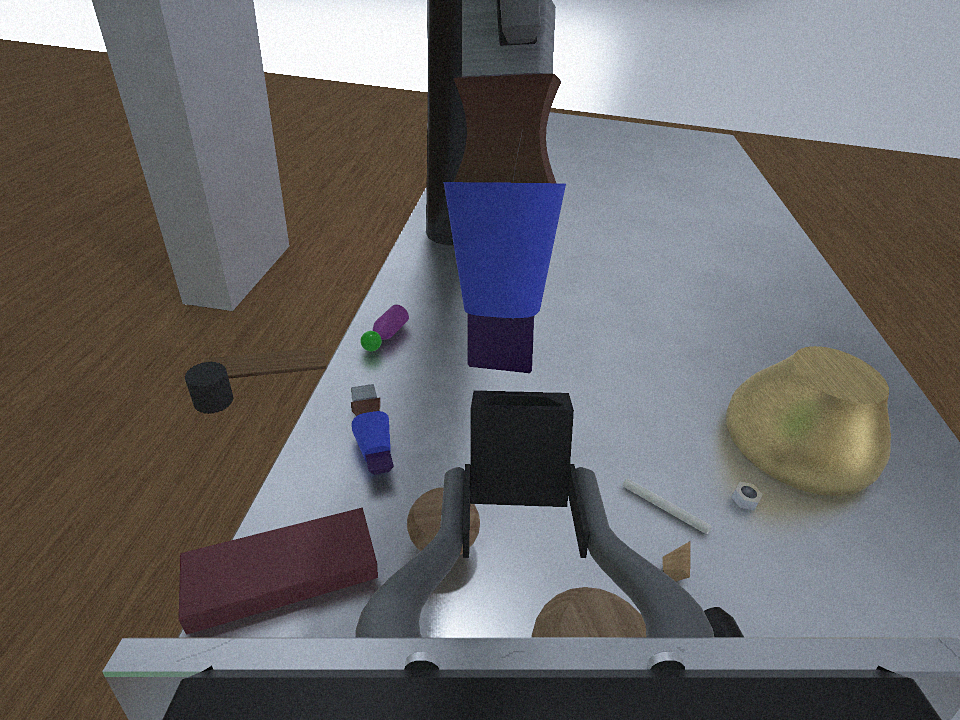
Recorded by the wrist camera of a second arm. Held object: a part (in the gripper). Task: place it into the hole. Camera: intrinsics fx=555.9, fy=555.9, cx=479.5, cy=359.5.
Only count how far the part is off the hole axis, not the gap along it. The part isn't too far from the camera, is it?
Yes, it is.

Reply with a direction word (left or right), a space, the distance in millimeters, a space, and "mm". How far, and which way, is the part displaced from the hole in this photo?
left 5 mm

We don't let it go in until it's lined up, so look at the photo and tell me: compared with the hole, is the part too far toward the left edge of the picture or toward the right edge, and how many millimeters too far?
Toward the left edge, 5 mm

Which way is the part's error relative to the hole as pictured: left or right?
Left

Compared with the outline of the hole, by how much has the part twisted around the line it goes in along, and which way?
Clockwise, 15°.
